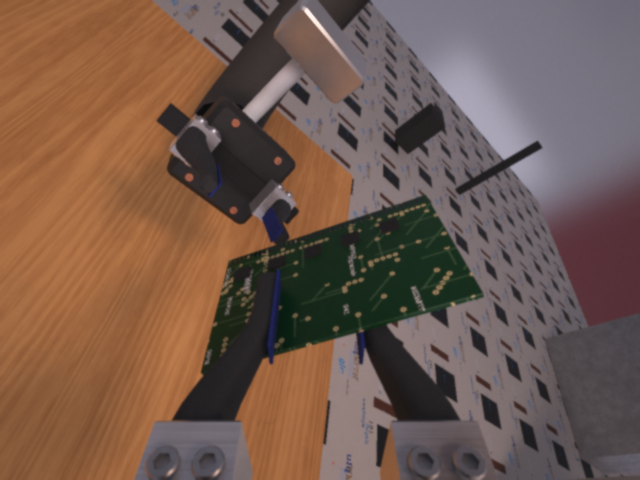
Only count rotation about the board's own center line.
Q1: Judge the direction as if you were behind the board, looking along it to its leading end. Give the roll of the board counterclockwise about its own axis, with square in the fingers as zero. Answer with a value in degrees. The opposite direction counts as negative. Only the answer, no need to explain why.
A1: +21
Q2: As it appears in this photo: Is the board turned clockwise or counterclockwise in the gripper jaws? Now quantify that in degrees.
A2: counterclockwise, 21 degrees
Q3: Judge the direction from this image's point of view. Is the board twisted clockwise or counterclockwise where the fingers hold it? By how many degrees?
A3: counterclockwise, 21 degrees
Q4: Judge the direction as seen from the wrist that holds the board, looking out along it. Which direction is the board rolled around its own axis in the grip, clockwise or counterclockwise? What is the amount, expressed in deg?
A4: counterclockwise, 21 degrees
